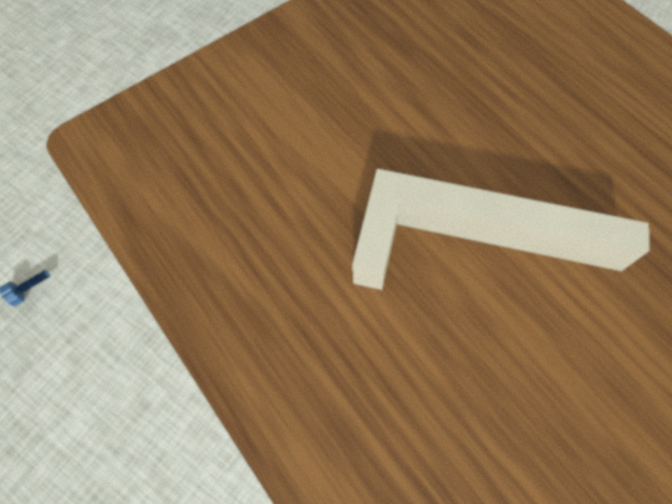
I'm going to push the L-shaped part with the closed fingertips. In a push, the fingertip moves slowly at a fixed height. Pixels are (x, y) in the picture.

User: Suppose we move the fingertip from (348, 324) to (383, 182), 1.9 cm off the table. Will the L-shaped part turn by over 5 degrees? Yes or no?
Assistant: Yes

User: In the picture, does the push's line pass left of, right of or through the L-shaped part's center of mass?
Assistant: Left of it

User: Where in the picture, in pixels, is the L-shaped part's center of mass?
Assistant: (474, 225)

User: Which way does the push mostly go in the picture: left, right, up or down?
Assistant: up
